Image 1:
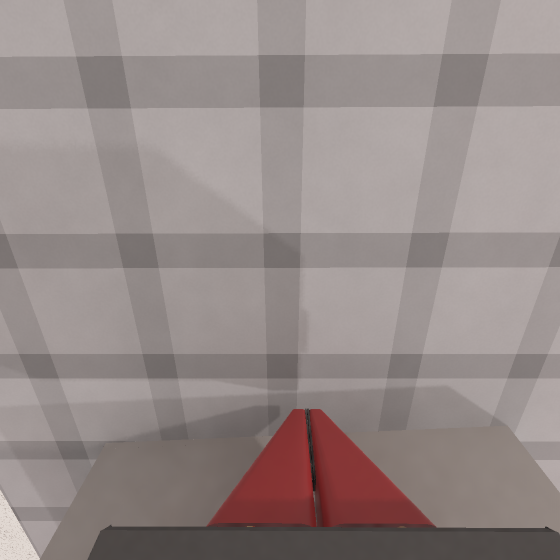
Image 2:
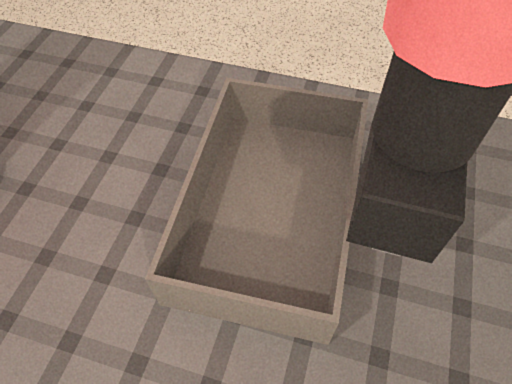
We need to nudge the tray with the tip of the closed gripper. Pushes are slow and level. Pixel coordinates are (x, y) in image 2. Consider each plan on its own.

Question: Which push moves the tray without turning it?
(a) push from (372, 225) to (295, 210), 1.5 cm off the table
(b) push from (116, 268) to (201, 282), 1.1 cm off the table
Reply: (a)
